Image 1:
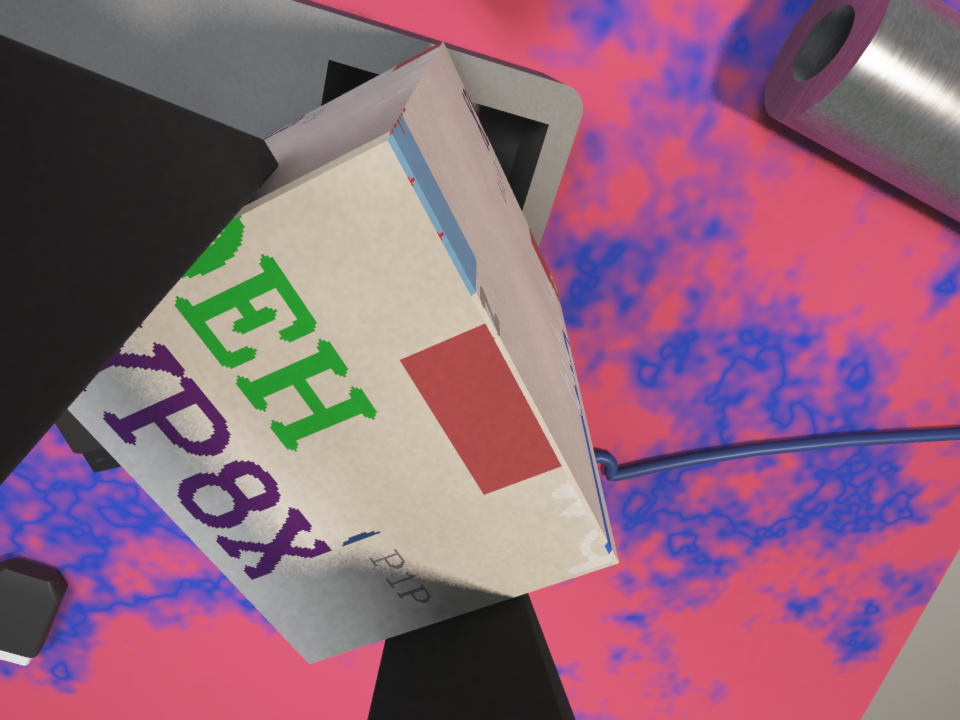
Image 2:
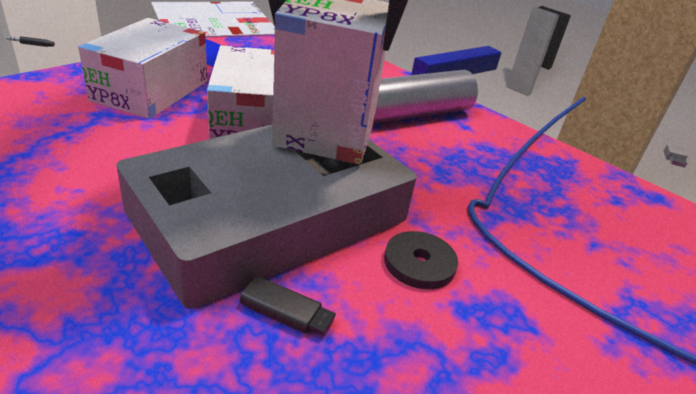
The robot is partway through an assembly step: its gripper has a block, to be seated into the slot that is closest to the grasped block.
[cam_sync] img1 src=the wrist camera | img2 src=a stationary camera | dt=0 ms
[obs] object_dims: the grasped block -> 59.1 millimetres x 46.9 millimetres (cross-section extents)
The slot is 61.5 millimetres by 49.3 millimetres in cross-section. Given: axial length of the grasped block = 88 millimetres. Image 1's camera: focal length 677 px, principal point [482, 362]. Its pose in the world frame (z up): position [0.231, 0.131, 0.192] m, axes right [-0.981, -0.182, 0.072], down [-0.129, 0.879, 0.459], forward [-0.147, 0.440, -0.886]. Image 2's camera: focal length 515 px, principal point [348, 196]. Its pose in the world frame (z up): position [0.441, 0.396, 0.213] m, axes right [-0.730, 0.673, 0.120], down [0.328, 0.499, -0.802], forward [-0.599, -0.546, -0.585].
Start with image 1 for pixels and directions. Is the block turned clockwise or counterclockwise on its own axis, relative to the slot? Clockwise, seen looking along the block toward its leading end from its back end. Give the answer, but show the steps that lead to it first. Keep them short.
Across its leading end, its midline runs from [325, 259] to [502, 175]
Matched to the slot, that would run from [311, 191] to [507, 245]
So it's rolled about 42° counterclockwise
Answer: Counterclockwise

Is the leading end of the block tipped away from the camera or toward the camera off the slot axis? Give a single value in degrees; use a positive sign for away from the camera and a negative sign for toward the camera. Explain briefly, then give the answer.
Leading end at [411, 218]
50 mm back along its center line: [382, 315]
If it were straight, that would be at [404, 301]
The difference has a component of 16.4 px away from the camera
At about 5.66 px/mm, that's 16.4 / 5.66 = 2.9 mm
Its back end leans asin(2.9 / 50) = 3° that way, so its leading end points toward the camera
Answer: -3

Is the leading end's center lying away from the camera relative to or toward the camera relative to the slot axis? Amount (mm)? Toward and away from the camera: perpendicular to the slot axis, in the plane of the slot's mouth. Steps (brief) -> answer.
Image 1: leading end at [411, 218], slot at [410, 227]
Image 2: leading end at [324, 136], slot at [327, 144]
Let g be the gap along the axis, d the offset away from image 1's camera, and s the offset to the right in image 1
s ≈ 0.1 mm
In image 1 it looks -1.9 mm out along the axis: 0.28 g + 0.96 d = -1.9
In image 2 it looks 5.4 mm out along the axis: 0.86 g - 0.34 d + 0.37 s = 5.4
Solving: g = 4.9 mm, d = -3.4 mm
Answer: Toward, 3.4 mm

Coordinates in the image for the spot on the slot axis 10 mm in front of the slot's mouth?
[409, 239]

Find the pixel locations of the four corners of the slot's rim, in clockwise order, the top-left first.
[328, 59], [549, 124], [475, 361], [285, 319]

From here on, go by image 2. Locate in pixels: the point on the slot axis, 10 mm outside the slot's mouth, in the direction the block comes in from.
[328, 131]

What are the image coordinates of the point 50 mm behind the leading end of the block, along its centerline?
[331, 69]

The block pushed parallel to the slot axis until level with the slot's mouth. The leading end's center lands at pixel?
[324, 142]

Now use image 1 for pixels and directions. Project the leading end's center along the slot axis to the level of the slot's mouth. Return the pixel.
[411, 213]

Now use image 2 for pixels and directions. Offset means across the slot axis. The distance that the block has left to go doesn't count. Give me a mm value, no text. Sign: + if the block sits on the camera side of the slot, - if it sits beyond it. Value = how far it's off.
-2.4

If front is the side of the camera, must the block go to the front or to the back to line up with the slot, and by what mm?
To the front, 2.4 mm.
